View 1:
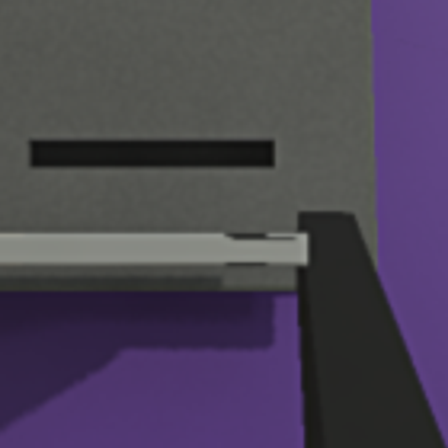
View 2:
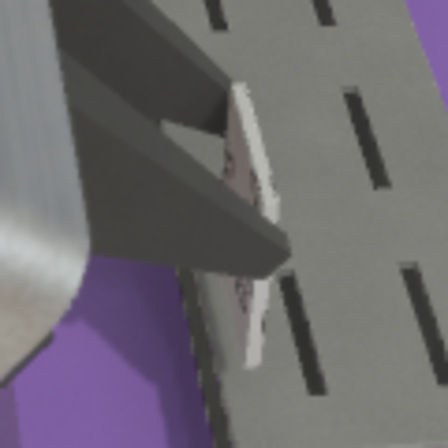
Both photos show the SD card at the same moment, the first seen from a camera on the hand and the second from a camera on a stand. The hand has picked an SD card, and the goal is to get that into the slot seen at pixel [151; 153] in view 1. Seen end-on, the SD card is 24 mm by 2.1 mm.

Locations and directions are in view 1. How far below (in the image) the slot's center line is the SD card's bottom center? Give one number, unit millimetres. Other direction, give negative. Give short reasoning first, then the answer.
Bottom at (148, 254), slot at (151, 153)
Gap along the axis ≈ 6.5 mm
Pushed straight in, it lands at (152, 254)
Its miss has a component of 101.2 px toward the bottom of the picture
Scale that way ≈ 10.07 px/mm
Offset = 101.2 / 10.07 = 10.0 mm
Answer: +10.0

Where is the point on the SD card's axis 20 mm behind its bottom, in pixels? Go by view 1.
(136, 251)

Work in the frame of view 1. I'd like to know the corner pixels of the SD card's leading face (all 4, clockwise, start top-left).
(20, 242), (277, 242), (277, 265), (20, 265)

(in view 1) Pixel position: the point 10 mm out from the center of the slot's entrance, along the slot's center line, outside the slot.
(146, 143)

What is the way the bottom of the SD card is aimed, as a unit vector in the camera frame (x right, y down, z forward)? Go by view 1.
[0.00, 0.17, 0.99]

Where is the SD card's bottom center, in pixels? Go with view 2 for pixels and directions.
(237, 305)

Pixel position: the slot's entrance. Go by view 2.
(301, 330)

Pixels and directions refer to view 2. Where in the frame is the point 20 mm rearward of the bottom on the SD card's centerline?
(247, 205)

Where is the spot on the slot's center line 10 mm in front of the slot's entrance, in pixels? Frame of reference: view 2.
(307, 282)

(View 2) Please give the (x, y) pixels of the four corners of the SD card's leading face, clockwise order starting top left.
(215, 246), (229, 245), (259, 367), (244, 368)

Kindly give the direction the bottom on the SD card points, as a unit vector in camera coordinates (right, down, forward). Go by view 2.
[0.00, 0.78, 0.62]

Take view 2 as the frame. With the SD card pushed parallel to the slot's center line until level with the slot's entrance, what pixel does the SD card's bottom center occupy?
(233, 335)
